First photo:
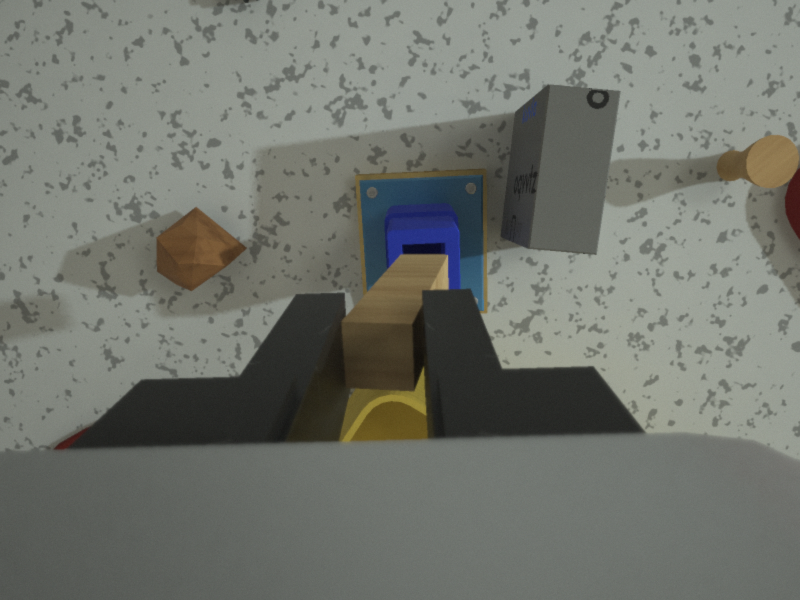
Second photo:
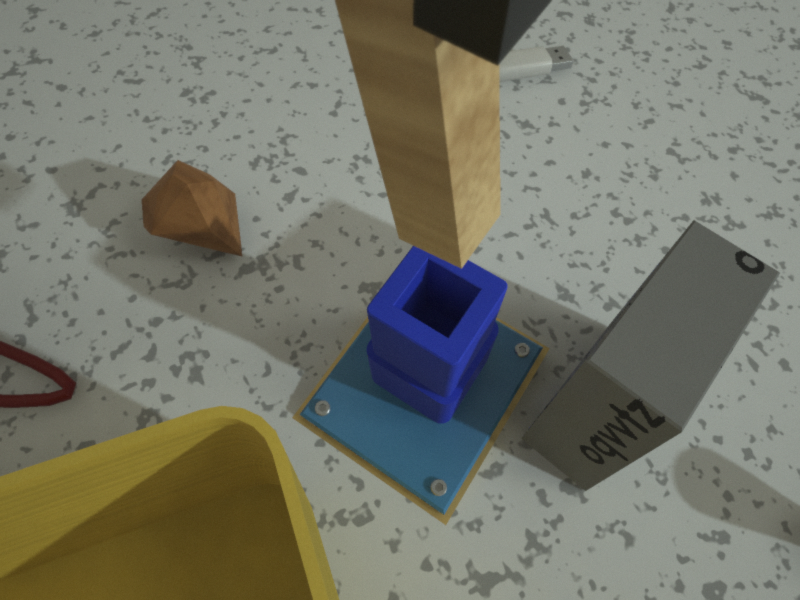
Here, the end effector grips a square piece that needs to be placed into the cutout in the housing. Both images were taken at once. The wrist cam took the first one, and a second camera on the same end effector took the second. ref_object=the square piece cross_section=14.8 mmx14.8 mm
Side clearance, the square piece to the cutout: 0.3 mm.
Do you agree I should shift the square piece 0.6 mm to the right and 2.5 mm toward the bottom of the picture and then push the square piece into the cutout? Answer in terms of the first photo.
No. Swing the square piece's rear end 10° to the right, pivoting on its leading end. Then make that move, and guide it straight in.

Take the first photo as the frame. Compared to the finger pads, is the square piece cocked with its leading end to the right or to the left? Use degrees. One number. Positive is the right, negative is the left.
10

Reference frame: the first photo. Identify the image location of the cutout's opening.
(424, 264)

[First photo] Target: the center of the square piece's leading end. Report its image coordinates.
(424, 277)

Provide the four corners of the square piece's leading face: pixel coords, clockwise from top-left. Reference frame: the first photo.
(400, 254), (447, 254), (448, 300), (402, 299)

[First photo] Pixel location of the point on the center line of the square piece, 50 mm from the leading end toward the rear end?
(392, 332)

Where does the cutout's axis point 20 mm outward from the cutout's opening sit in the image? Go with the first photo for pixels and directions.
(425, 278)

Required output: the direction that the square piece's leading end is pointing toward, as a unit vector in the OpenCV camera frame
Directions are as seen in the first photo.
[0.18, -0.28, 0.94]

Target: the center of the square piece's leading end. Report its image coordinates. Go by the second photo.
(449, 226)

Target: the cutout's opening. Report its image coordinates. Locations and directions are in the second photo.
(437, 296)

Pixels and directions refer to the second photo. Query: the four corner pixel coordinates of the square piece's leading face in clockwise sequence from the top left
(438, 188), (500, 214), (461, 268), (398, 238)

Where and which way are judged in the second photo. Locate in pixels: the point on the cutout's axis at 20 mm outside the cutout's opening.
(442, 257)

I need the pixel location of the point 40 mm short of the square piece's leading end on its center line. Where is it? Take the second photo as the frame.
(426, 53)

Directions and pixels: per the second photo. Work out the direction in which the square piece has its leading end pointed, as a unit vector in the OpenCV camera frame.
[0.15, 0.50, 0.85]

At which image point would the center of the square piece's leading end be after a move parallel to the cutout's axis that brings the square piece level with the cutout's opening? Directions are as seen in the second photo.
(441, 288)

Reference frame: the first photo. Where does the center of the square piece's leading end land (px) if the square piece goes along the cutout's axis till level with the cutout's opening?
(422, 257)

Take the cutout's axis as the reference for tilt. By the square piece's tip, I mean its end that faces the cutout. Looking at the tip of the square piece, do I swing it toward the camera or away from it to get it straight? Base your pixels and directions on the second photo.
Away

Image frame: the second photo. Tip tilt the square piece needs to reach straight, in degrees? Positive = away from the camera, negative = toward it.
+5°
